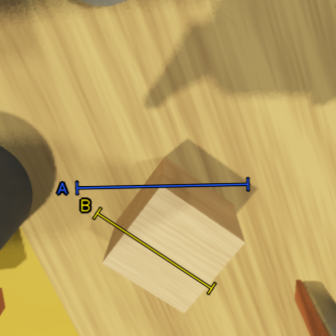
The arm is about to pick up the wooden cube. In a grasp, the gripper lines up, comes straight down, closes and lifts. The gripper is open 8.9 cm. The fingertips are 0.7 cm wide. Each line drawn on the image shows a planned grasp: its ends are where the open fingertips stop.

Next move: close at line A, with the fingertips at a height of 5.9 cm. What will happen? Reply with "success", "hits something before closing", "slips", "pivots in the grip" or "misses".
misses
